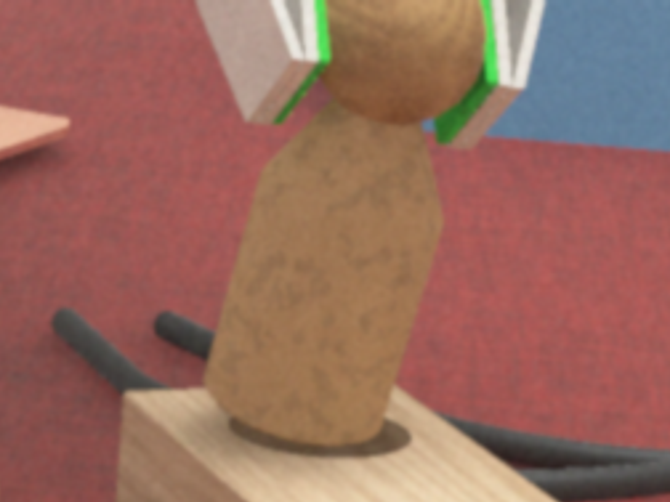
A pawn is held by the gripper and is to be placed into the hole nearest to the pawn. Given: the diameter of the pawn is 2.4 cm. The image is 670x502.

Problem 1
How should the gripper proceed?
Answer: Tilt the pawn's upper end 10° to the left and 8° away from the viewer, pivoting on its lower end. Move the pawn 4 mm to the right and 2 mm away from the viewer. Then guide it straight in.
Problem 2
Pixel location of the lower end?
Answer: (292, 403)
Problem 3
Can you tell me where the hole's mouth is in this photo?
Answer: (319, 430)
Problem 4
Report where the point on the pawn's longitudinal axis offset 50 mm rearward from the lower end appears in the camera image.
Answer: (396, 44)
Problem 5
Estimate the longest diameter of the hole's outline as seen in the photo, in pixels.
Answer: 185 px
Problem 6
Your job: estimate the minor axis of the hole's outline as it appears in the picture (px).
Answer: 53 px
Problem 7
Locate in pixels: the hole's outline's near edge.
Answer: (317, 457)
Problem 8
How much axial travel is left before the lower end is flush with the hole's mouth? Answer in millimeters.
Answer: 4 mm
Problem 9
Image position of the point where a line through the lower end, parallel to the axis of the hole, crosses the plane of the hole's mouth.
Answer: (289, 432)
